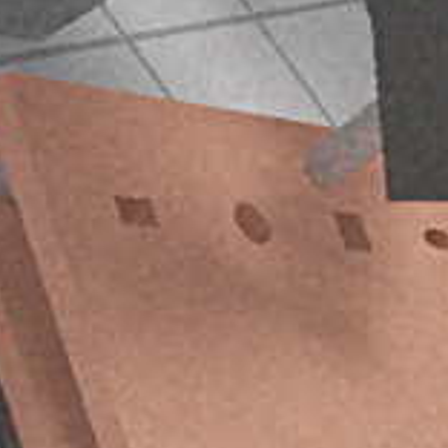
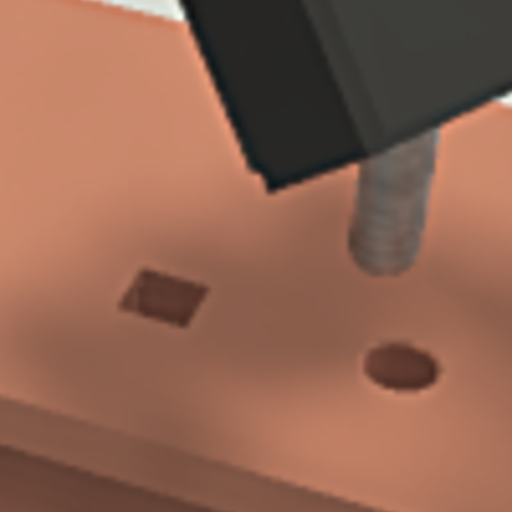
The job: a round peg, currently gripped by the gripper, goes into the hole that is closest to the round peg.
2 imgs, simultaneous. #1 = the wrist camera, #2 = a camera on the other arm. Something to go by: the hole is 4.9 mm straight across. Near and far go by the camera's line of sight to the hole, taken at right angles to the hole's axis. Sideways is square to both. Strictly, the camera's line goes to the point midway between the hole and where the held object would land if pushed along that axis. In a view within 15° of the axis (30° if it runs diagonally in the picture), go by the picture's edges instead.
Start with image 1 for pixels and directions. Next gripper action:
Shift the round peg 2.5 mm to the near side. Then push it straight in.
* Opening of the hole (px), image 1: x=253, y=222
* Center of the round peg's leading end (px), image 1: x=311, y=177
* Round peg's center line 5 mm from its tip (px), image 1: x=342, y=153
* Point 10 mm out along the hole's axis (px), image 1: x=313, y=176
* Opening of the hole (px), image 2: x=400, y=365
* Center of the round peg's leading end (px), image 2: x=379, y=269
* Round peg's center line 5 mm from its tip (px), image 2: x=390, y=205
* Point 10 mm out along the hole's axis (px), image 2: x=422, y=242
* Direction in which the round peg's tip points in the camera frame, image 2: [-0.01, 0.77, 0.64]
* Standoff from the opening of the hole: 8.0 mm
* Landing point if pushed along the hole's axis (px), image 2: x=363, y=367
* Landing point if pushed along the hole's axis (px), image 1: x=263, y=213
